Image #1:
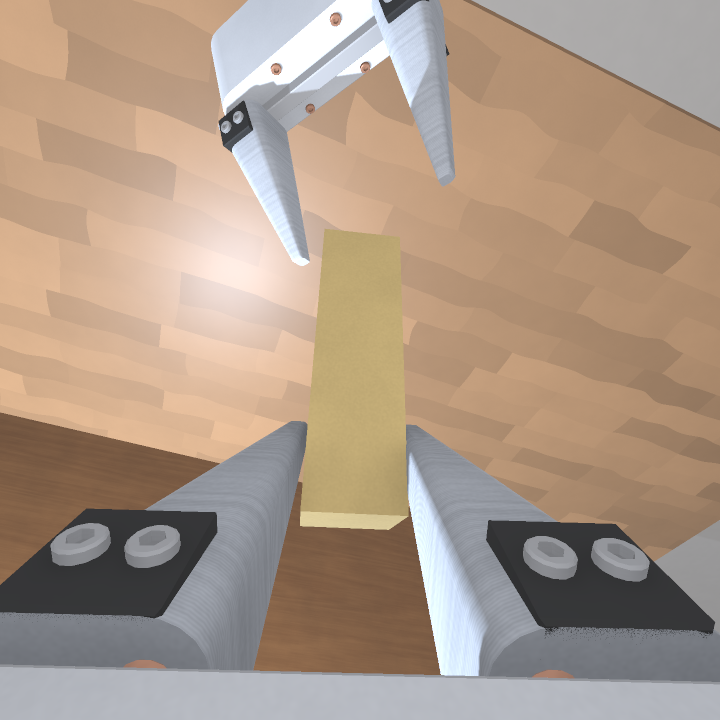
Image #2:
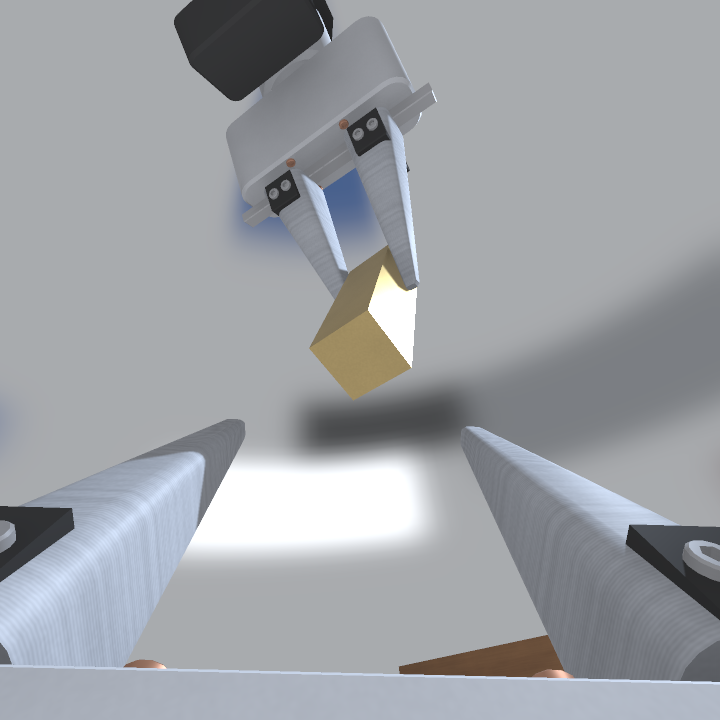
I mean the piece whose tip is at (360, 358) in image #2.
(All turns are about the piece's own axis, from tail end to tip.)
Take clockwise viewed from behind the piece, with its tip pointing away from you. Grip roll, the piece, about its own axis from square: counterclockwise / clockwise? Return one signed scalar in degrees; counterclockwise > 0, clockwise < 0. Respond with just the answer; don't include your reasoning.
-5

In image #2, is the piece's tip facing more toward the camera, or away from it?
toward

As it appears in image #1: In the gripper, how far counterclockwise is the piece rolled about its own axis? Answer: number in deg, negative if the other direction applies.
-5

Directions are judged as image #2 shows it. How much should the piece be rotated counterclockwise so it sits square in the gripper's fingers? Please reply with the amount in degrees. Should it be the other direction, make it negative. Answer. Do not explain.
-5

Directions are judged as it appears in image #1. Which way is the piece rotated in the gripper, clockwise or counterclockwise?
clockwise
